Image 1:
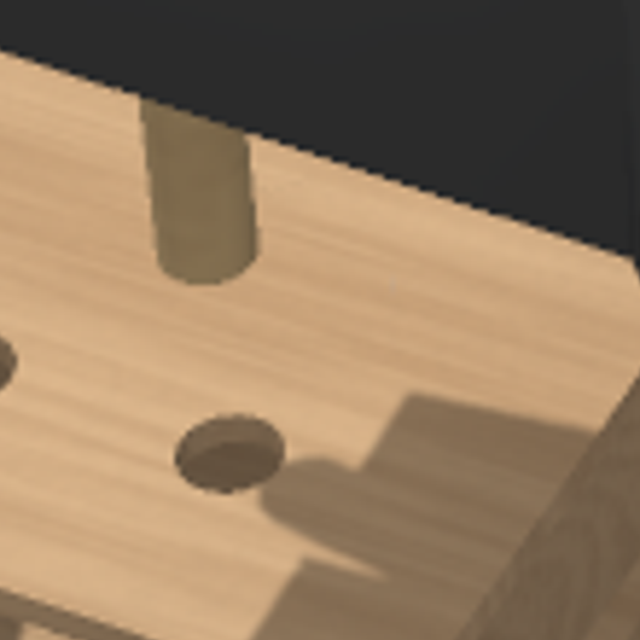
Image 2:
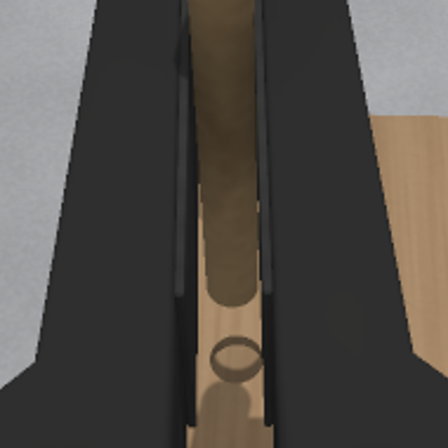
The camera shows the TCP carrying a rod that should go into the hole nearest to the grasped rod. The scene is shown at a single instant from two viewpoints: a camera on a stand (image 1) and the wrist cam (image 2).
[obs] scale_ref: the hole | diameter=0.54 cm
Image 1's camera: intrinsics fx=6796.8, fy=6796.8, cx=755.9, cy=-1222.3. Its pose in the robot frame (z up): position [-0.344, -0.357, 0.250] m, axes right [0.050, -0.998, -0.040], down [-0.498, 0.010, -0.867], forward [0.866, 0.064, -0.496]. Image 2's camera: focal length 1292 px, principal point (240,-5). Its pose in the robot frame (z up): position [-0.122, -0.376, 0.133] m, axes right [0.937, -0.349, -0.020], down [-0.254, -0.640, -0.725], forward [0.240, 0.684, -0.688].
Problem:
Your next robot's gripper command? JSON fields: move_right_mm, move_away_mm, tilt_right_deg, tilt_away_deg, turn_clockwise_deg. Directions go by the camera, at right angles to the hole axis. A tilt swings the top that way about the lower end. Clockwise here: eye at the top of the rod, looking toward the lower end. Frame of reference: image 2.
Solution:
{"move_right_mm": 0.1, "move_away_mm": 0.0, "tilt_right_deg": 0, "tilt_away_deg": 0, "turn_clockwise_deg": 0}
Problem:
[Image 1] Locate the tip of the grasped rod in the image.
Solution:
(208,256)
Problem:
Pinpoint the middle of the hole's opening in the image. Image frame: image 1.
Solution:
(230,453)
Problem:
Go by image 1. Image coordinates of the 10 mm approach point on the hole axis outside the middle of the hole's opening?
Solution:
(213,297)
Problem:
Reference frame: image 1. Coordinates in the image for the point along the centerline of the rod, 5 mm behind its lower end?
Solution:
(199,175)
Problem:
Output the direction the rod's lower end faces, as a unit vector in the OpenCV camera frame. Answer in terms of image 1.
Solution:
[0.04, 0.87, 0.49]
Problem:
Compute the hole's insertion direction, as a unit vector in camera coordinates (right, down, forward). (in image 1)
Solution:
[0.04, 0.87, 0.50]
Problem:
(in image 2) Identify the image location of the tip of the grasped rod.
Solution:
(232,287)
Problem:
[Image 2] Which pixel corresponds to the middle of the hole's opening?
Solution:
(236,359)
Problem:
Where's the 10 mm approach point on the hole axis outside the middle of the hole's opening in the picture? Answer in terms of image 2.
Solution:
(234,303)
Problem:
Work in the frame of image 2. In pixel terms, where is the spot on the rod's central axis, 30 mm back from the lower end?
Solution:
(223,67)
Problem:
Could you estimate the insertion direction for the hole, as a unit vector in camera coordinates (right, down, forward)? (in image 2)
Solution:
[0.02, 0.73, 0.69]
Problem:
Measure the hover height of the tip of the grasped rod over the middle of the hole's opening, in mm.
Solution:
12.7 mm
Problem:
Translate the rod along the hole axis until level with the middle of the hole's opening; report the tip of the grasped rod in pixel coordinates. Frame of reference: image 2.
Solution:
(235,359)
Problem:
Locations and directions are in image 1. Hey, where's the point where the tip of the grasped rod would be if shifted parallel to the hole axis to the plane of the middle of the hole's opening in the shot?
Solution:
(229,454)
